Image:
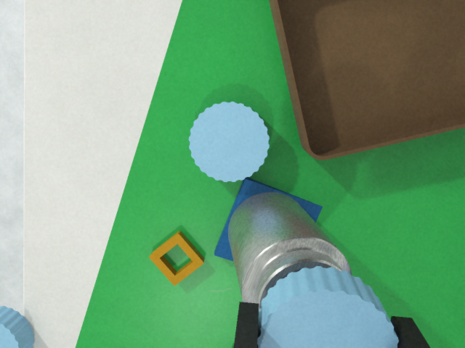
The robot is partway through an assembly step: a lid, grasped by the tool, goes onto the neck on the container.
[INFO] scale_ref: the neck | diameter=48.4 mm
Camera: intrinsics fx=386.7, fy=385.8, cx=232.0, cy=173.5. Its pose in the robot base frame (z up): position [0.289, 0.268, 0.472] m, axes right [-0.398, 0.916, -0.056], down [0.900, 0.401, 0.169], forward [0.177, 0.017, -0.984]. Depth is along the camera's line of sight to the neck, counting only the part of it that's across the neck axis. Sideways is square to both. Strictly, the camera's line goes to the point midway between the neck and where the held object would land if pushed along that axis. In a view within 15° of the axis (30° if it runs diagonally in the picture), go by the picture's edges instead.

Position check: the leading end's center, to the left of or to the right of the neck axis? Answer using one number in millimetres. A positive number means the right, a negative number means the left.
1.7
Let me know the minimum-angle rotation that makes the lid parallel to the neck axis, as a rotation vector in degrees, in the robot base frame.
[-10, -4, 1]
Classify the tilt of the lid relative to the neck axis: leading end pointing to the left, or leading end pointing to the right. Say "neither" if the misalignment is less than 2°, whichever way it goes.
Right
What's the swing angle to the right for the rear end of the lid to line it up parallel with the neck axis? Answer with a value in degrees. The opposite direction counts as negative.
9
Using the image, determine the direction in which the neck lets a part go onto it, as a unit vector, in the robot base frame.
[0.01, -0.16, -0.99]
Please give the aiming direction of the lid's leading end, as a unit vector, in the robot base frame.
[-0.06, 0.01, -1.00]
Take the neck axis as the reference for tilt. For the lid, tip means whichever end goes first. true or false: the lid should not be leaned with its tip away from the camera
true
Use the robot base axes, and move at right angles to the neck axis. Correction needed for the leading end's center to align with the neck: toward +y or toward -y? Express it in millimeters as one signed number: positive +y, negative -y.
1.5
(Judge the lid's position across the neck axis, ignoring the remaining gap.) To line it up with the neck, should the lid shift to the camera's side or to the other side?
the other side
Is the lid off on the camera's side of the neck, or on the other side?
the camera's side
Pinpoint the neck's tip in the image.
(306, 304)
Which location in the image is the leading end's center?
(320, 323)
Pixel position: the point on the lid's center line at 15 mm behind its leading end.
(325, 346)
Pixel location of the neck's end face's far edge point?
(324, 340)
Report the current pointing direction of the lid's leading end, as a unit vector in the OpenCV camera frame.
[0.09, -0.22, 0.97]
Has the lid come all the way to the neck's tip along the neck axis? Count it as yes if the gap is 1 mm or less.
No
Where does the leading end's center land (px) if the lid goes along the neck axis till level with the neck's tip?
(306, 298)
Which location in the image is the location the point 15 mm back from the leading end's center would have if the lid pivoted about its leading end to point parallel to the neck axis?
(332, 346)
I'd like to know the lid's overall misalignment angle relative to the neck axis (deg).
11°
